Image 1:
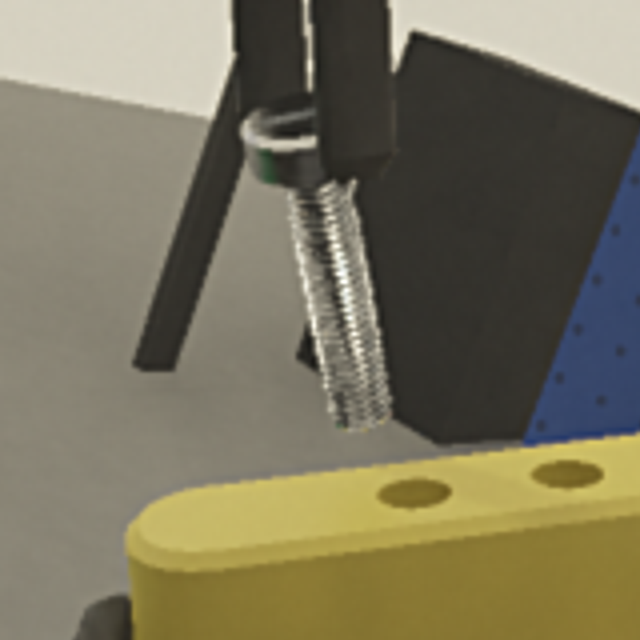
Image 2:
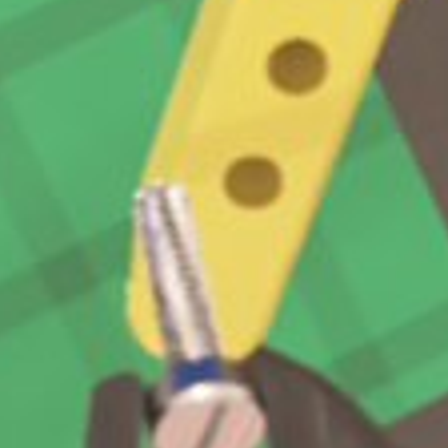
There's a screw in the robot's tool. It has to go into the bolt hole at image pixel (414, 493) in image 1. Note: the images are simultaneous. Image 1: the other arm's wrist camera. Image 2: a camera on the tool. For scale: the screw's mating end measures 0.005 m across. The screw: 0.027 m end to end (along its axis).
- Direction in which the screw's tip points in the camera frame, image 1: [0.13, 0.87, 0.47]
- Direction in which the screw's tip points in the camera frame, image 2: [-0.17, -0.58, 0.80]
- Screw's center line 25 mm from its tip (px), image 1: [308, 137]
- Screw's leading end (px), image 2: [160, 200]

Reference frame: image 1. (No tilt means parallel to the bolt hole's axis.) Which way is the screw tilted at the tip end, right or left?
Right
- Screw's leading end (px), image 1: [361, 414]
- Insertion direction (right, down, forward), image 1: [0.04, 0.97, 0.23]
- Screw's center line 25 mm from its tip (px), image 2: [205, 414]

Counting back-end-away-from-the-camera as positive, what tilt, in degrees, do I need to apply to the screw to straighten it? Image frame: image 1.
15 degrees

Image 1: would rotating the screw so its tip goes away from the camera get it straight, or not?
no

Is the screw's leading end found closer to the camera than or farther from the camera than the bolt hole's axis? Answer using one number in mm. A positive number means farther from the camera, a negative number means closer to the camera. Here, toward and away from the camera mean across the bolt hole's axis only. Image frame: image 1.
7.7

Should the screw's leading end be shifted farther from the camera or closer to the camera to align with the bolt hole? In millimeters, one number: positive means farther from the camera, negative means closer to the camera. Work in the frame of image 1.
-7.7
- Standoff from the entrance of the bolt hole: 3.8 mm
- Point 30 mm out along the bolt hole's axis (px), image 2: [263, 374]
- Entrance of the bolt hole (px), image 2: [253, 182]
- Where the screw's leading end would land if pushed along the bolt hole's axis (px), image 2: [161, 180]
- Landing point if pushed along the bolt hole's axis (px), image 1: [364, 458]
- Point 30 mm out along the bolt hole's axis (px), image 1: [398, 107]

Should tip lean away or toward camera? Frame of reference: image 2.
away

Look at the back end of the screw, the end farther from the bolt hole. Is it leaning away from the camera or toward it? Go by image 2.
Away
